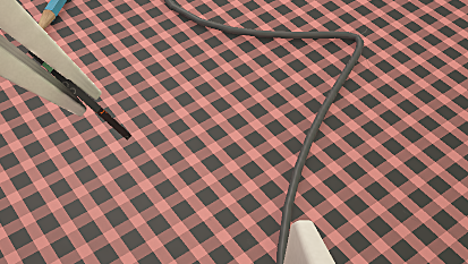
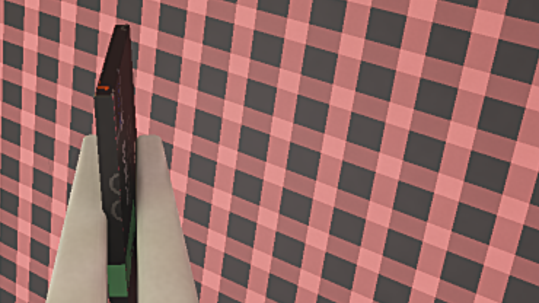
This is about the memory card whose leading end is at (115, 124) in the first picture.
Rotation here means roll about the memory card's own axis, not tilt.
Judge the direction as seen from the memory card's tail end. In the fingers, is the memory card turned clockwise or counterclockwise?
Counterclockwise
